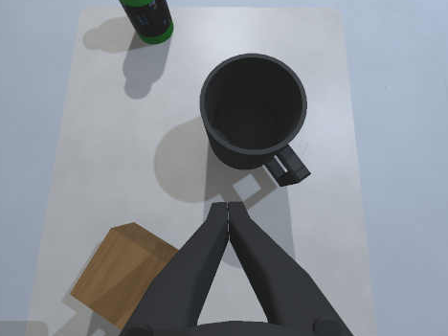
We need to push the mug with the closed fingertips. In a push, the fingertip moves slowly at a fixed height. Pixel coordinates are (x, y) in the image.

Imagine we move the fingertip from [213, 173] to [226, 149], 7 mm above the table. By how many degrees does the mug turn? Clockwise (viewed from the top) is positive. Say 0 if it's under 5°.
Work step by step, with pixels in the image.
In the image, it goes mostly up.
The center of mass is at [251, 128]. Projected to the push's height, it's at [248, 137].
The push's line passes left of the center of mass.
Pushing up, left of the center of mass, turns it clockwise.
Answer: 9
